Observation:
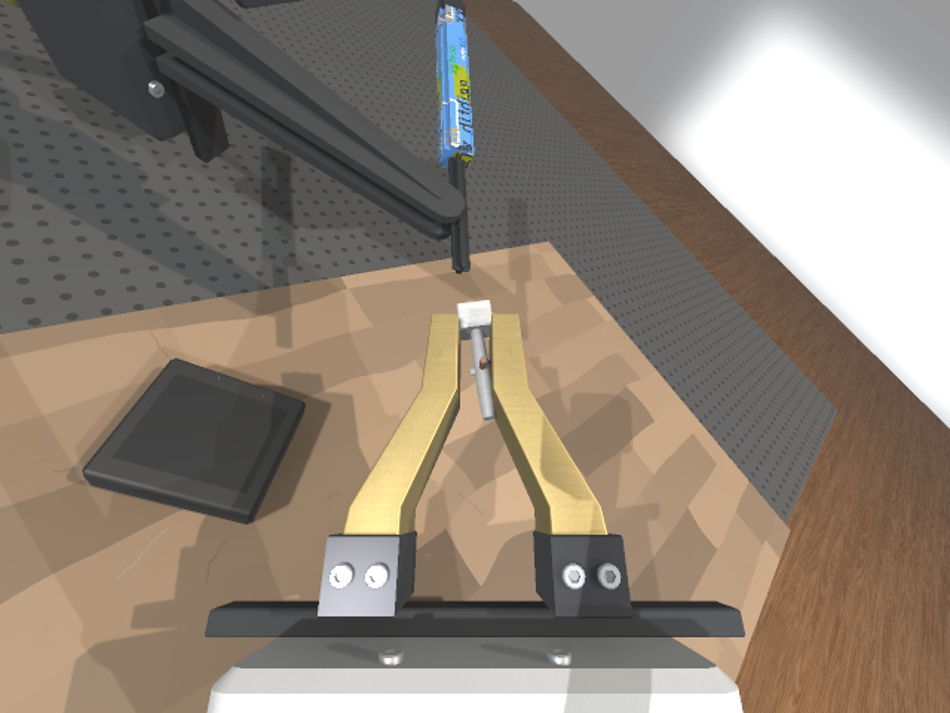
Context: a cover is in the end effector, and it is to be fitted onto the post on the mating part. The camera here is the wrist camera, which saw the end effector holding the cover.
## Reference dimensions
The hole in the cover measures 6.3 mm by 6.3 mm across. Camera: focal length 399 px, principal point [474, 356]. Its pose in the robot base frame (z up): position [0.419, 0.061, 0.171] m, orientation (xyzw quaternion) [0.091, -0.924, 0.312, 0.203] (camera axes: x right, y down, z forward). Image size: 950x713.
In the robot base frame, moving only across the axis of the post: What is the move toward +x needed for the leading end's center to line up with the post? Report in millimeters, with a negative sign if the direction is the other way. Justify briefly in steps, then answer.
Move to the right ≈ -3.2 mm, along [-0.89, -0.09, 0.45]
Move away from the viewer ≈ -4.5 mm, along [-0.41, -0.30, -0.86]
x: -3.2 × -0.89 + -4.5 × -0.41 = 4.7 mm
Answer: 4.7
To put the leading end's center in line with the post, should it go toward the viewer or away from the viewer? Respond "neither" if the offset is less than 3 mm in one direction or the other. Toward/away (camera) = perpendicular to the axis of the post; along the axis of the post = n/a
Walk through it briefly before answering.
Leading end at [473, 308], post at [461, 270]
Gap along the axis ≈ 11.8 mm
Pushed straight on, it lands at [471, 277]
Its miss has a component of 7.3 px away from the viewer
Scale that way ≈ 1.62 px/mm
Offset = 7.3 / 1.62 = 4.5 mm
Answer: toward
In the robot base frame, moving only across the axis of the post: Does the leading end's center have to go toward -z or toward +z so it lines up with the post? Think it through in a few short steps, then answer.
Move to the right ≈ -3.2 mm, along [-0.89, -0.09, 0.45]
Move away from the viewer ≈ -4.5 mm, along [-0.41, -0.30, -0.86]
z: -3.2 × 0.45 + -4.5 × -0.86 = 2.4 mm
Answer: +z
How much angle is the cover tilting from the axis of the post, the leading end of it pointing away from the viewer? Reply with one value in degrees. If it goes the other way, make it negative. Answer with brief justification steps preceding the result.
If it were straight, the cover would be seen about 63° from end-on
It's seen about 65° from end-on
Its back end leans 65 - 63 = 2° away from the viewer, so its leading end points toward the viewer
Answer: -2
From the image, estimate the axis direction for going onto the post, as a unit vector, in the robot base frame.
[0.21, -0.95, 0.23]
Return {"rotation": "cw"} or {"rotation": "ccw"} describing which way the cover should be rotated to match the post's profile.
{"rotation": "cw"}
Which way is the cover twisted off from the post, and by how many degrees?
Counterclockwise, 20°
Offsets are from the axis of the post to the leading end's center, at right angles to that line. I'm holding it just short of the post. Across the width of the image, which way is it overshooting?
To the right.
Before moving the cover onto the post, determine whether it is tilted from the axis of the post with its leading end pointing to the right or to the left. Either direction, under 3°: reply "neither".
left
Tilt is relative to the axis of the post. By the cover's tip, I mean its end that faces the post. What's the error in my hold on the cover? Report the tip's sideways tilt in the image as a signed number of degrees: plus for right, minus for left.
-5°
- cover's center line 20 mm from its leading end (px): [481, 365]
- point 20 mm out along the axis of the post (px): [463, 325]
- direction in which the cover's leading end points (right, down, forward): [-0.13, -0.94, 0.32]
